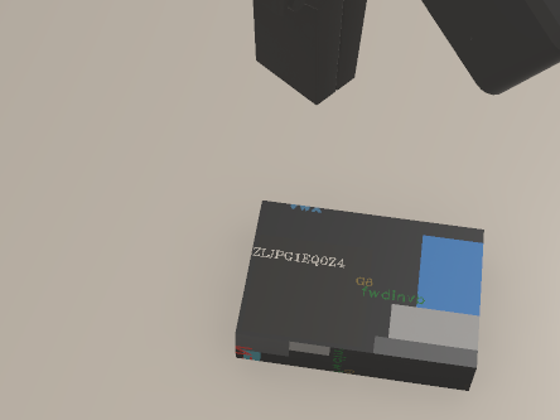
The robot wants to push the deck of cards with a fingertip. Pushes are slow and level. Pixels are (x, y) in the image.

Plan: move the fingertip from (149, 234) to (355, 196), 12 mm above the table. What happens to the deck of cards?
It slides, and turns clockwise by about 45° (seen from above).
